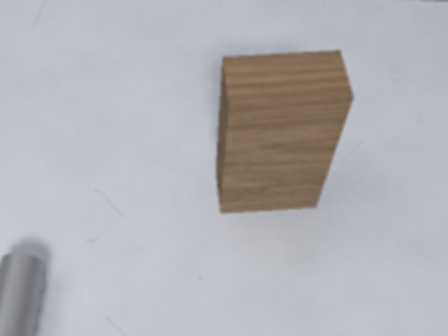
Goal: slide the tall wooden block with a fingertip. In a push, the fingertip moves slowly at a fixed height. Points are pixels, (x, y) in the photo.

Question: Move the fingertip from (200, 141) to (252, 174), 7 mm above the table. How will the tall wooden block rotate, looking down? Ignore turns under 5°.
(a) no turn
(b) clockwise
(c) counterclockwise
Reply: c
